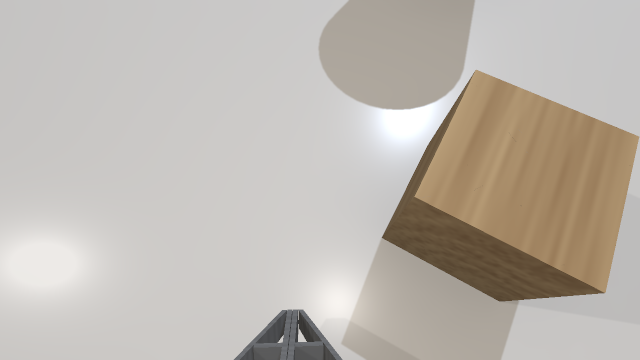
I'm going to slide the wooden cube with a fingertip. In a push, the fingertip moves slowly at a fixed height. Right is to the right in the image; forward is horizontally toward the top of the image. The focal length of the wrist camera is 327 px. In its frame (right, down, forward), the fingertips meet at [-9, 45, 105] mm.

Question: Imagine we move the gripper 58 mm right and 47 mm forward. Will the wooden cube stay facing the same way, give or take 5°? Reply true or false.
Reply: false

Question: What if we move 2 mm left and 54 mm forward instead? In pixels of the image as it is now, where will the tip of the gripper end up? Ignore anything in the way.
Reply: [293, 166]

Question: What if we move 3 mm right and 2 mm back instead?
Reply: [300, 327]

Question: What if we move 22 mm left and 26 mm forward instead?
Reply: [232, 238]
